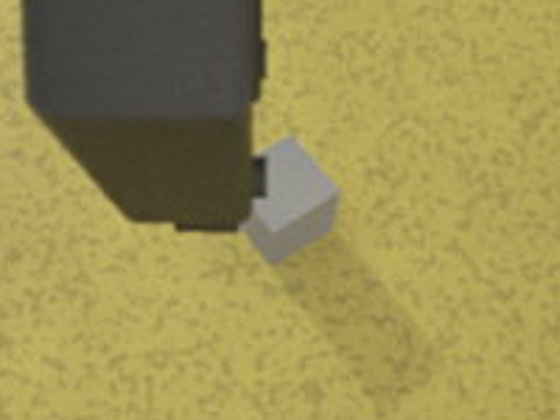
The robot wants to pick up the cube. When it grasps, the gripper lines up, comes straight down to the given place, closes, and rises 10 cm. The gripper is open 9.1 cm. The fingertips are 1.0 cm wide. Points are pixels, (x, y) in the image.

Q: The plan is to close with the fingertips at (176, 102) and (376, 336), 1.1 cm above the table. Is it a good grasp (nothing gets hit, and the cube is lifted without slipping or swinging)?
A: Yes
